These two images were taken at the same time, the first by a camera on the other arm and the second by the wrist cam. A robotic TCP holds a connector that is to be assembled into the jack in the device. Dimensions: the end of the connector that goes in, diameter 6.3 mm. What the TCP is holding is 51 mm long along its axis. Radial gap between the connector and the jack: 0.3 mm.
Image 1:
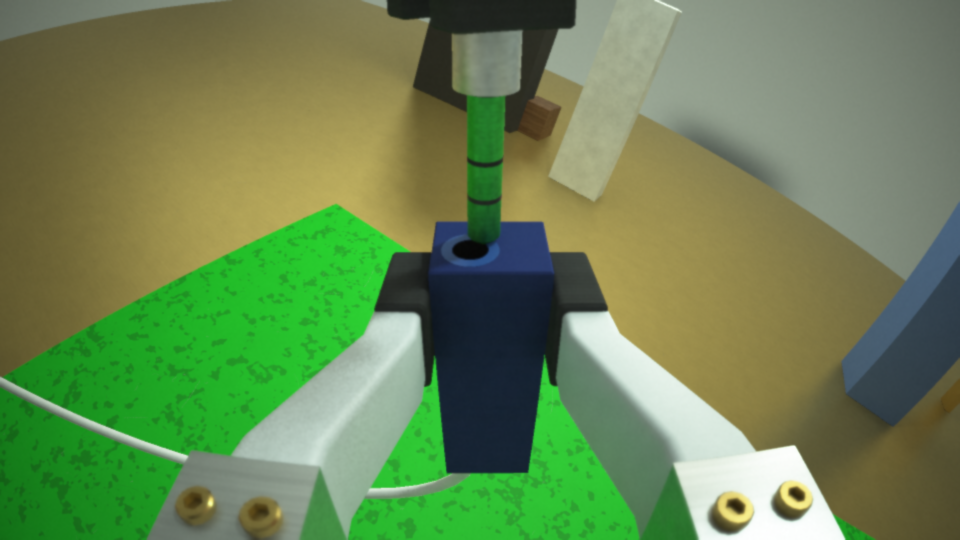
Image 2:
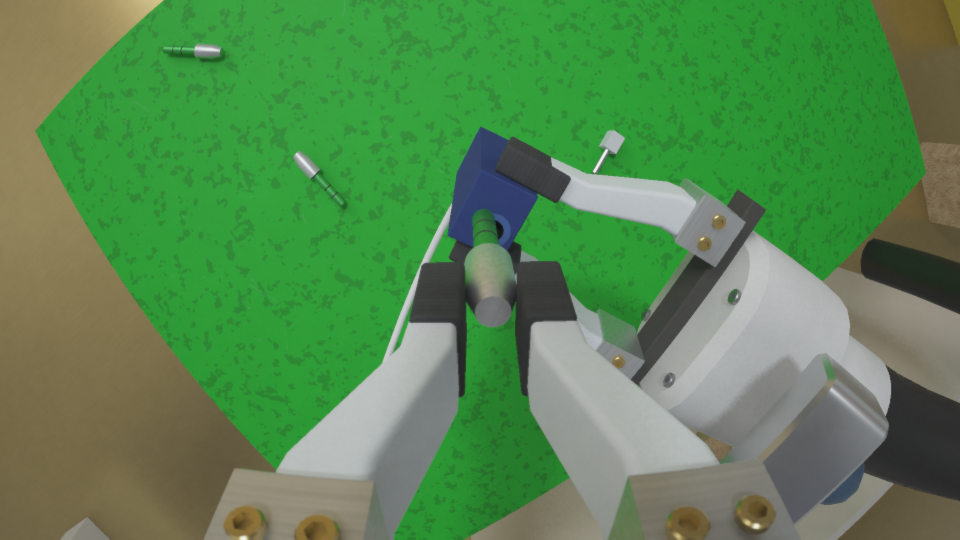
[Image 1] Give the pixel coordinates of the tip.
(483, 237)
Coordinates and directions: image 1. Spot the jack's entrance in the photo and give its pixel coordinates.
(470, 249)
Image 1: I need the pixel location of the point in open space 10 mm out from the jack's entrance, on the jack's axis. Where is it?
(469, 202)
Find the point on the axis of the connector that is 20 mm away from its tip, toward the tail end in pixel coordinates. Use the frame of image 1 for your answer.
(485, 141)
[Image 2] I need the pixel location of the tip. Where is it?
(483, 218)
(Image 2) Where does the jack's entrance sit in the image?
(491, 230)
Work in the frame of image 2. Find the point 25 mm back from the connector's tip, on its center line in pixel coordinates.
(487, 255)
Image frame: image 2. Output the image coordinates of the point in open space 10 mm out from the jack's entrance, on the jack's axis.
(492, 244)
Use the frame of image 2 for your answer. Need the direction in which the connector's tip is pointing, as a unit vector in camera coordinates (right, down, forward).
[-0.03, -0.46, 0.89]
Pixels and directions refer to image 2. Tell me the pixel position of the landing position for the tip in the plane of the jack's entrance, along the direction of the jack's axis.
(483, 217)
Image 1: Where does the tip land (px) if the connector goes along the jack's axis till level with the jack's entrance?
(483, 238)
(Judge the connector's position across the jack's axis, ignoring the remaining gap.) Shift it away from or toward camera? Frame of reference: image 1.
Toward
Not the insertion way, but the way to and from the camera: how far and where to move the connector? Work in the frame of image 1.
4 mm closer to the camera
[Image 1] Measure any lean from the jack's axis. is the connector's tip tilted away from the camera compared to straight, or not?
yes
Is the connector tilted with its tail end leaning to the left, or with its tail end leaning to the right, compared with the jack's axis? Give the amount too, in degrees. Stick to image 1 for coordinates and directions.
Right, 1°
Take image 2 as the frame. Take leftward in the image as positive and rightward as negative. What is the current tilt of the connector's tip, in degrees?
2°
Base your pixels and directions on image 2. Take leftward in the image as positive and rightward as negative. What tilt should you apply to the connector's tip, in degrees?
-2°
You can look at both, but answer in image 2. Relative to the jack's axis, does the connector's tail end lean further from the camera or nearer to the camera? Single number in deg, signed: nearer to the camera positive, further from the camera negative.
0
